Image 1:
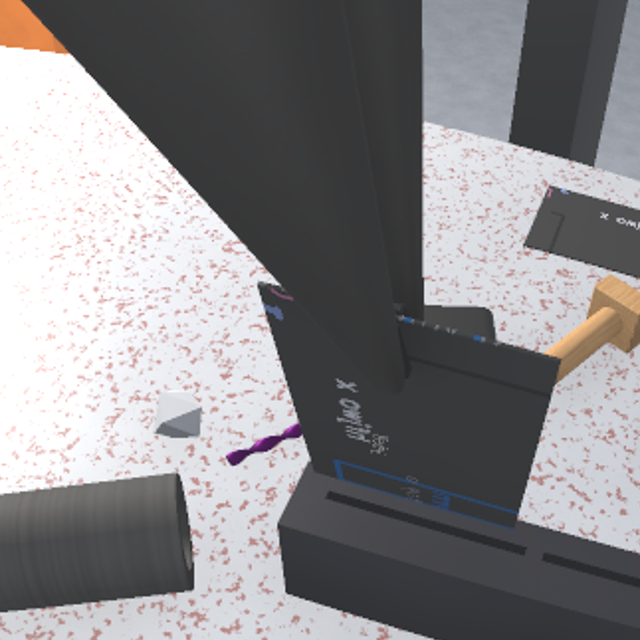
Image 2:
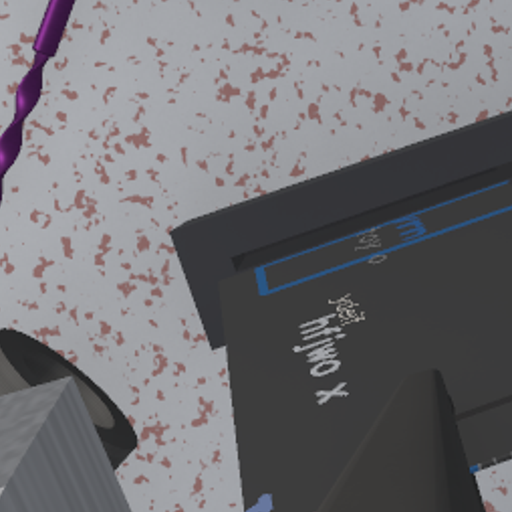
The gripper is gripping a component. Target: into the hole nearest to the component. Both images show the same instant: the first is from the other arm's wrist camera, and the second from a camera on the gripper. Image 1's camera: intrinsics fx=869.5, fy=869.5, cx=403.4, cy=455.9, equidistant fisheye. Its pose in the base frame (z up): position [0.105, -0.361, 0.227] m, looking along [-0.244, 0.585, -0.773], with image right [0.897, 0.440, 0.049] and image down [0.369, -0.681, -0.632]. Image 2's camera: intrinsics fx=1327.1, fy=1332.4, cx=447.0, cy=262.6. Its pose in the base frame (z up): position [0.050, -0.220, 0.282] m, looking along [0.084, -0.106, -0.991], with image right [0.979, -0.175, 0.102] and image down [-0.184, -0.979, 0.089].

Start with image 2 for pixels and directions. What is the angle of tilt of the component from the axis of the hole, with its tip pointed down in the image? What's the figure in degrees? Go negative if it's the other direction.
-15.3

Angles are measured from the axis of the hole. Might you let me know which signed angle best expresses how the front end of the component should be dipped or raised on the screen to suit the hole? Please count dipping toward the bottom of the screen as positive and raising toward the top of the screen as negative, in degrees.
+15.3°

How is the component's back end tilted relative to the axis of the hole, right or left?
right

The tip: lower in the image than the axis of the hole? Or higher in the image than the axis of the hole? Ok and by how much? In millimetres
lower, 2.4 mm

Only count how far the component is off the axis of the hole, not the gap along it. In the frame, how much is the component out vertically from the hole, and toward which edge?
2.4 mm, toward the bottom edge

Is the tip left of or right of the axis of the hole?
left

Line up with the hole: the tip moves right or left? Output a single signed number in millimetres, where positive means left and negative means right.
-2.9
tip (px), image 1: (413, 499)
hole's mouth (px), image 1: (424, 522)
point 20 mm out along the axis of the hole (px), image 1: (430, 477)
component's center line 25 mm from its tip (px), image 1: (411, 461)
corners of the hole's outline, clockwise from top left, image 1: (328, 490), (526, 547), (524, 555), (324, 498)
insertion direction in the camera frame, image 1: [-0.05, 0.63, 0.77]
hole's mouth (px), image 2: (377, 215)
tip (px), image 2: (364, 232)
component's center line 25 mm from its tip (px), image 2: (387, 283)
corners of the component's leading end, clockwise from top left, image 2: (225, 278), (500, 182), (501, 187), (227, 282)
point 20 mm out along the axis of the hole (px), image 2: (383, 221)
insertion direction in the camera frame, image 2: [-0.10, -0.09, 0.99]
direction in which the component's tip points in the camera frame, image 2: [-0.20, -0.35, 0.92]
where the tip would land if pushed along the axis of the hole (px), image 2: (362, 228)
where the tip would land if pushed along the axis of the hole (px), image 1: (410, 523)

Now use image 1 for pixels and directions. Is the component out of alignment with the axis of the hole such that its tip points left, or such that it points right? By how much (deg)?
right, 2.6°

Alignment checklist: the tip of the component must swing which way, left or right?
left
